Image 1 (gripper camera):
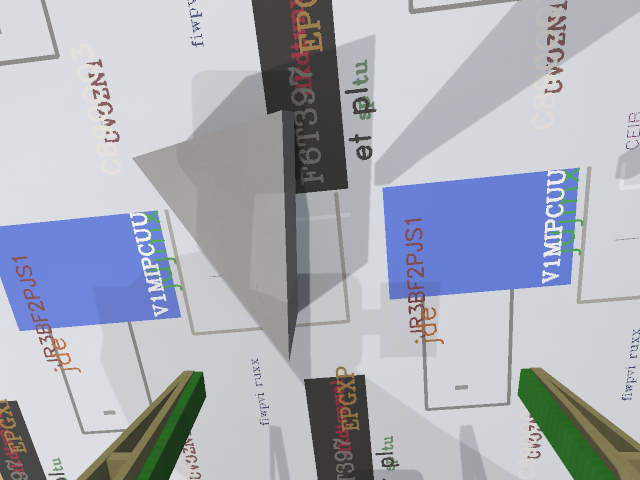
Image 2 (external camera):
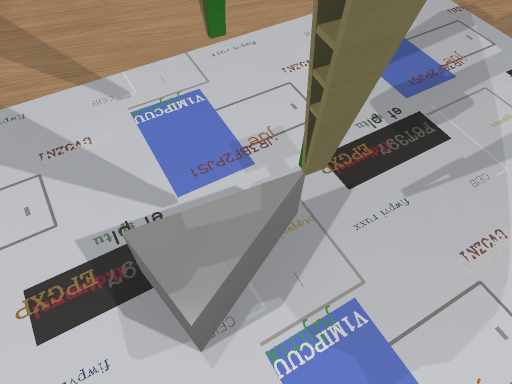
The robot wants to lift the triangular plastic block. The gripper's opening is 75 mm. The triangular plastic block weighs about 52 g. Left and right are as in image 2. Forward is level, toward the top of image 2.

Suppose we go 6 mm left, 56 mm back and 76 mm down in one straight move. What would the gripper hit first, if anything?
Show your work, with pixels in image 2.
Path of the gripper's tip: (257, 91) to (238, 307)
Height above the table: 65 mm to -12 mm
After 82 mm, a finger hits the table at (213, 210).
Answer: The table
